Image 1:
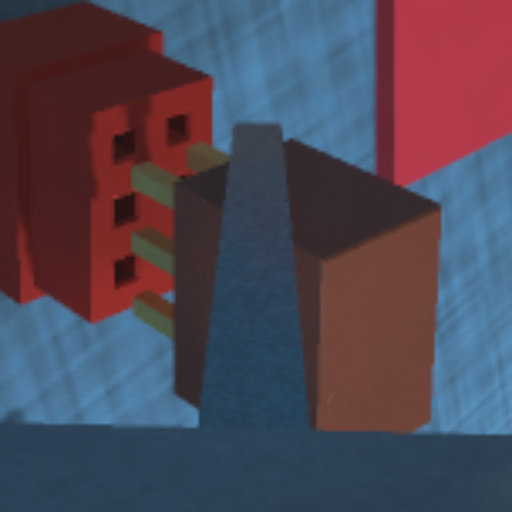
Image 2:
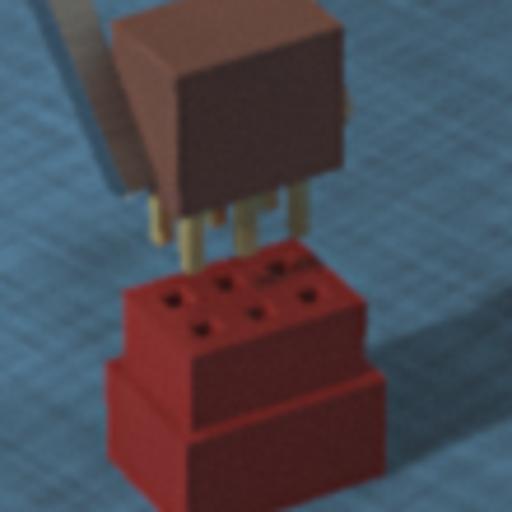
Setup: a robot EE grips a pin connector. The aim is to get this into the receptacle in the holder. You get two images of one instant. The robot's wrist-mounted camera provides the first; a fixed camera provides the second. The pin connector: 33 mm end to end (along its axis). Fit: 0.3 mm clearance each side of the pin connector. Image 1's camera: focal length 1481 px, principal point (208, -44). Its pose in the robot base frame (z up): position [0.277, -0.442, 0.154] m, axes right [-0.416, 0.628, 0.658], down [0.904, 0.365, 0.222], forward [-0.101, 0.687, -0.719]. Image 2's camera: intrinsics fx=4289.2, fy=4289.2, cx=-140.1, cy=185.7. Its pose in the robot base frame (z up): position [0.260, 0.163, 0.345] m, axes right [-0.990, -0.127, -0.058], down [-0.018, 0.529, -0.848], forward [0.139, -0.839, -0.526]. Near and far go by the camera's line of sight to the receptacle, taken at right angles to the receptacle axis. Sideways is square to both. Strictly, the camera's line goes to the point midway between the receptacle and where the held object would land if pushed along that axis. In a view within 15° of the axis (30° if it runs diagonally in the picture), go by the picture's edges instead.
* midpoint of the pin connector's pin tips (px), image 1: (167, 228)
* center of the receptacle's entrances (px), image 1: (153, 199)
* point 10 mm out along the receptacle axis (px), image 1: (208, 228)
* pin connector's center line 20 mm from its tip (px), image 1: (289, 295)
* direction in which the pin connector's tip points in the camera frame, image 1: [-0.66, -0.22, 0.72]
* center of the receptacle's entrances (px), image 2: (243, 295)
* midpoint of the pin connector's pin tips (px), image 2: (230, 236)
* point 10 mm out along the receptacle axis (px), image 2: (242, 232)
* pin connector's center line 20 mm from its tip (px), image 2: (228, 107)
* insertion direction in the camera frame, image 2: [0.06, 0.85, 0.53]
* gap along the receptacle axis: 7.2 mm
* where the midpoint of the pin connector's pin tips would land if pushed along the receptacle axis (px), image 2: (231, 282)
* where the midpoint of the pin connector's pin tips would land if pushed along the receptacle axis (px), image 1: (128, 206)
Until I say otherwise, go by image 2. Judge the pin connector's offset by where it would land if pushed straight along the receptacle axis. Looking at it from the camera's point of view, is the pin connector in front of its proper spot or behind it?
behind
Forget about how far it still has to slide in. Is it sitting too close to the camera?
No
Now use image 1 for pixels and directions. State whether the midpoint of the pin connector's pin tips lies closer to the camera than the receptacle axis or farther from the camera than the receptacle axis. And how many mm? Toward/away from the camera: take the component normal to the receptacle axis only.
3.0 mm closer
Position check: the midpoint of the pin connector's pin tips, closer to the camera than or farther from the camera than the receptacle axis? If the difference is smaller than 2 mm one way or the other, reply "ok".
closer
